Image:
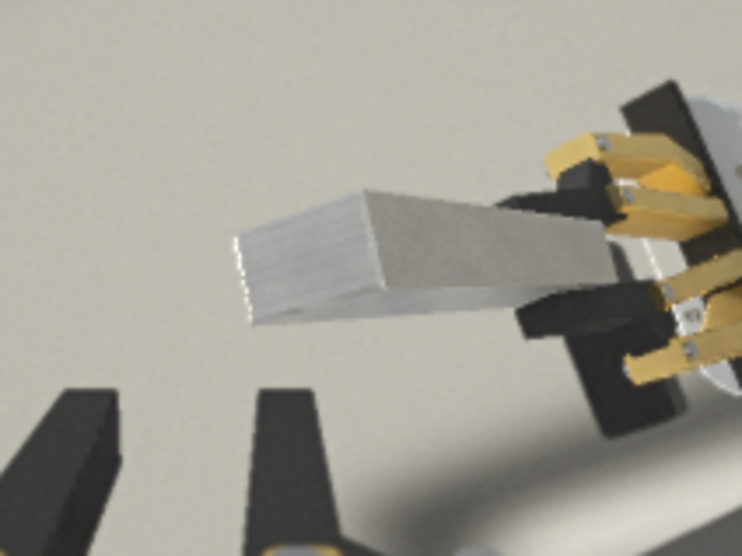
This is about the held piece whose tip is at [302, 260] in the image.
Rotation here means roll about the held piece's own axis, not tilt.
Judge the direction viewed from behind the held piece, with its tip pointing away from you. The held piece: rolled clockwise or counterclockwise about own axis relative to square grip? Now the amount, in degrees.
counterclockwise, 7°
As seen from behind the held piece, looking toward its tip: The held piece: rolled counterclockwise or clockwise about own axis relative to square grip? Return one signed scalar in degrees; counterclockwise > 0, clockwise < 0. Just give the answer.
+7
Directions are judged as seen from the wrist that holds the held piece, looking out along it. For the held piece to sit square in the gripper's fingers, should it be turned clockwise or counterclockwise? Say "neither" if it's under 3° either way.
clockwise
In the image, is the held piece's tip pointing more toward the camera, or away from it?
toward
